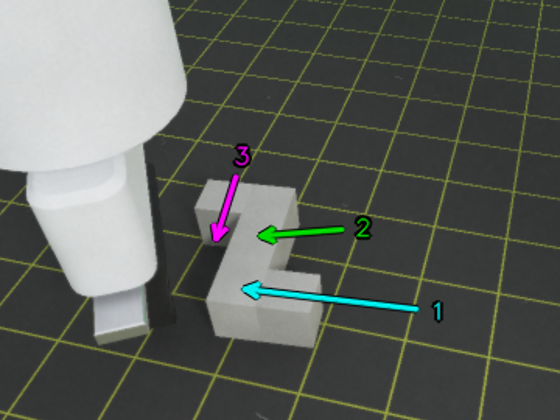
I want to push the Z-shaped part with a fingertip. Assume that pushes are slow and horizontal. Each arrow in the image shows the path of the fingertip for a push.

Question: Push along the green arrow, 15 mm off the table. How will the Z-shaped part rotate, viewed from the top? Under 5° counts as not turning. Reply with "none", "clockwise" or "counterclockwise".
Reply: counterclockwise
